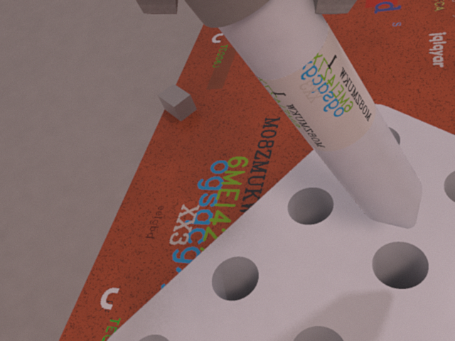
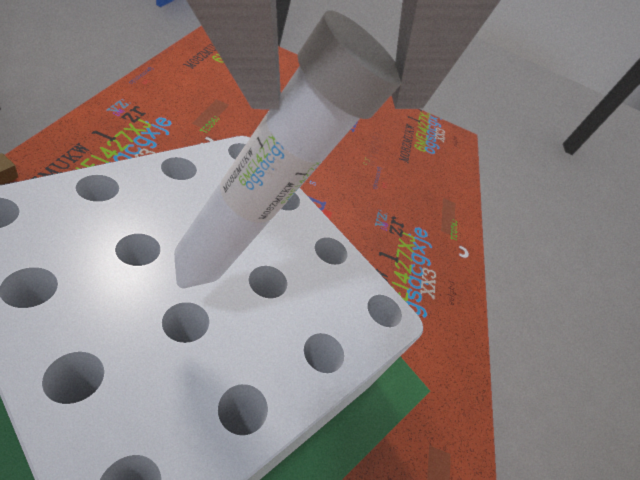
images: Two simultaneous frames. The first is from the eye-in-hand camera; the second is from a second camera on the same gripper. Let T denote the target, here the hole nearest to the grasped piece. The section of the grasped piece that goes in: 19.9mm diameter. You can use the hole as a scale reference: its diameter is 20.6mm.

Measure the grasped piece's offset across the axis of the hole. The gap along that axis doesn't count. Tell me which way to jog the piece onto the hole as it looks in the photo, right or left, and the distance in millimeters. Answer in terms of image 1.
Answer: Left, 3.7 millimeters

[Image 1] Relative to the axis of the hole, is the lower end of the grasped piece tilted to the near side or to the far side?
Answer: Far side

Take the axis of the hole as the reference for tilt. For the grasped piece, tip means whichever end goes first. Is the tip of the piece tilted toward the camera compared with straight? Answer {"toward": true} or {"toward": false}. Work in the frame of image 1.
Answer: {"toward": false}

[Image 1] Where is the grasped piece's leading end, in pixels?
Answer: [408, 222]

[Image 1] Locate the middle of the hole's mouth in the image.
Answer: [399, 264]

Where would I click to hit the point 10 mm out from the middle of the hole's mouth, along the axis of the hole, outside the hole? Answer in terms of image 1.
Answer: [399, 251]

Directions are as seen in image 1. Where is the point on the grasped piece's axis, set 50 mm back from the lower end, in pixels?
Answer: [348, 134]

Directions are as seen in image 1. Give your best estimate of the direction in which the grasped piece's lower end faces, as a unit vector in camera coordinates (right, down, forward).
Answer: [0.56, 0.55, 0.62]

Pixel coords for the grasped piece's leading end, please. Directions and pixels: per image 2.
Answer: [182, 283]

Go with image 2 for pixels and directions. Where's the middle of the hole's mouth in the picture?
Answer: [186, 321]

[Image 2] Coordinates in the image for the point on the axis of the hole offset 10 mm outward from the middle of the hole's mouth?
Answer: [187, 310]

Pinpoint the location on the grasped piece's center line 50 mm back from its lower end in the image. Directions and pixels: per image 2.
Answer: [240, 208]

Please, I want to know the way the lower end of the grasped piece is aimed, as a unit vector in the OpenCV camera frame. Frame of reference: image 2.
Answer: [-0.58, 0.55, 0.60]

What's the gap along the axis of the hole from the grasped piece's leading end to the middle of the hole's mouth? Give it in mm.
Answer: 28.9 mm

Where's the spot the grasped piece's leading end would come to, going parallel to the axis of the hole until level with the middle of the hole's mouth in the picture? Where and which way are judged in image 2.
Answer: [178, 319]

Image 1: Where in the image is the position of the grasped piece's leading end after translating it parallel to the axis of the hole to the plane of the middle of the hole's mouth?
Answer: [410, 264]

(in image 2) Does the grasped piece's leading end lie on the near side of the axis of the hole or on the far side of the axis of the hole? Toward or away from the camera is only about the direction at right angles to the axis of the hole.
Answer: Far side

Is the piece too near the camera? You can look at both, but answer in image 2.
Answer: No

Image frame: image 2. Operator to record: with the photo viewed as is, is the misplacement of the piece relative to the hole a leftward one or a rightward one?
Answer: Leftward
